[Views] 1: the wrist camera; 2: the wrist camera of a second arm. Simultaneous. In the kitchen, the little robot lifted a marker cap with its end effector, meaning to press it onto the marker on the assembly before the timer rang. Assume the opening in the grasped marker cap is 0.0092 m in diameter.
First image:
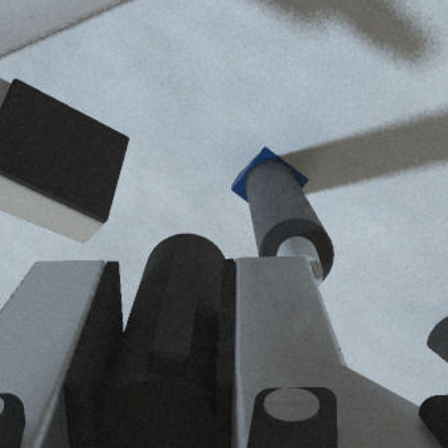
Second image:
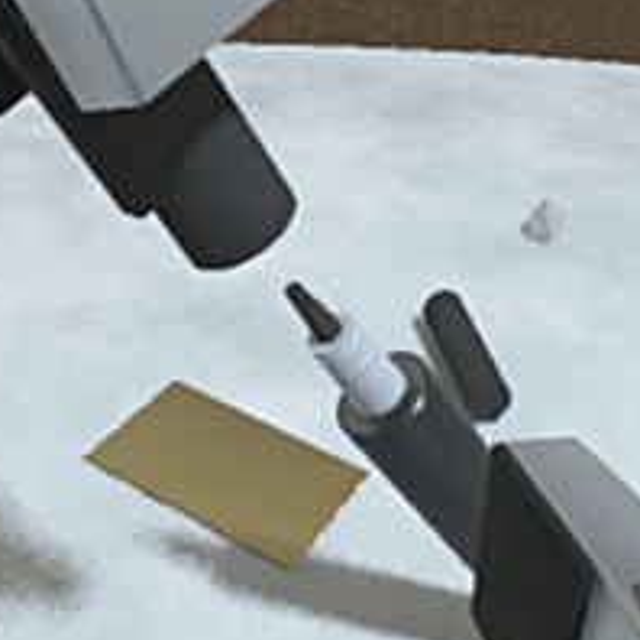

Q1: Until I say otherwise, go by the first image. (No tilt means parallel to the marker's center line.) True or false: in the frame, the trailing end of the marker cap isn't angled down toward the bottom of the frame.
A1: False

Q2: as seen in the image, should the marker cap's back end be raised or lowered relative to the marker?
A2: it should be raised.

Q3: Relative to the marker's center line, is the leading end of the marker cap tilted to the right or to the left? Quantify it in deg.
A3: right, 2 degrees

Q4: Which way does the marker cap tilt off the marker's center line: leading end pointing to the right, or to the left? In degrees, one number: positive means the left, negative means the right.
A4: -2

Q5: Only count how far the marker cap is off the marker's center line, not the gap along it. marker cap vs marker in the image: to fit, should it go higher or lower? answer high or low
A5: low

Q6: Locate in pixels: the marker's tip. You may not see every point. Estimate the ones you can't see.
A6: [309, 288]

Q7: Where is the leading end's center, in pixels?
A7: [186, 272]

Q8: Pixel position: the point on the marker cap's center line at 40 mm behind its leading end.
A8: [161, 408]

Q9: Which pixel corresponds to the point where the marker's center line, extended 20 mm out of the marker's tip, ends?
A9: [322, 324]

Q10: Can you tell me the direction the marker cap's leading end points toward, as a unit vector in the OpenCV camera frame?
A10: [0.00, -0.19, 0.98]

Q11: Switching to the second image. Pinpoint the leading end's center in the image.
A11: [243, 229]

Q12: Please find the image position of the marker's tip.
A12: [292, 288]

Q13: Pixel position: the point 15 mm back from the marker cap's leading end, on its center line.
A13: [164, 114]

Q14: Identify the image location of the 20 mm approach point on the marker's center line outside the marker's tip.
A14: [204, 187]

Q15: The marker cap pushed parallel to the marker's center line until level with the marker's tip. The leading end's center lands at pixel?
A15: [368, 376]

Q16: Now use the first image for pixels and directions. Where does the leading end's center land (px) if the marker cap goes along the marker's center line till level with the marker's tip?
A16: [192, 235]

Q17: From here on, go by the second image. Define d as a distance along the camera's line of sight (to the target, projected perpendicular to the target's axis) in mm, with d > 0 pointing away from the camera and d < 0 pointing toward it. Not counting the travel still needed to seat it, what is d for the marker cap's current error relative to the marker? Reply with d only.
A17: -23.9
